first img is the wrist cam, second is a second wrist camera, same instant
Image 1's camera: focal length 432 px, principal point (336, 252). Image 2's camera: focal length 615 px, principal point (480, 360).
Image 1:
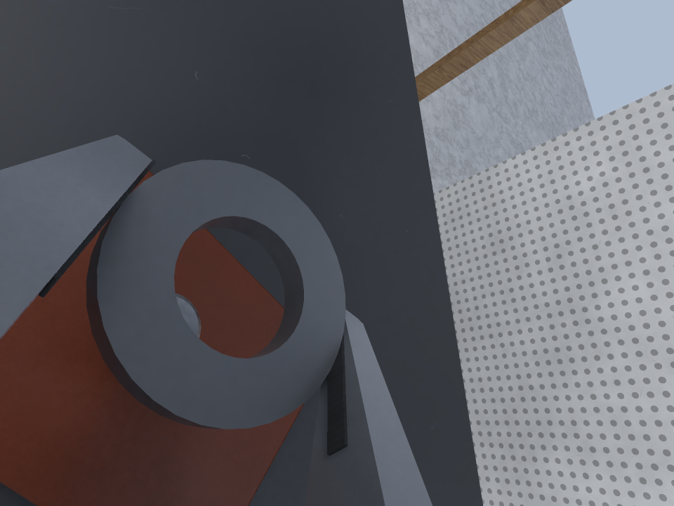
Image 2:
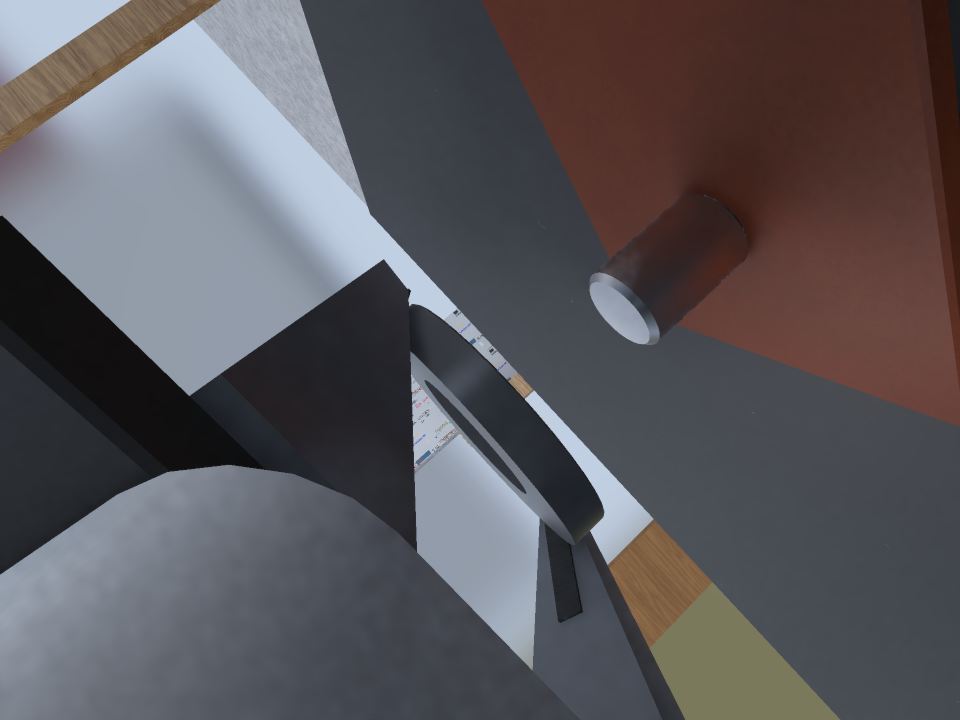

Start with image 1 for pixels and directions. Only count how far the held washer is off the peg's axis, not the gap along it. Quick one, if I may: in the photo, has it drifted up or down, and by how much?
Up, 1.5 mm

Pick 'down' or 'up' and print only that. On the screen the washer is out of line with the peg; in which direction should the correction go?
down

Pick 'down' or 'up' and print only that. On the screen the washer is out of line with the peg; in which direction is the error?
up

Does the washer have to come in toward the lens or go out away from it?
in

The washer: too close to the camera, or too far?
Too far
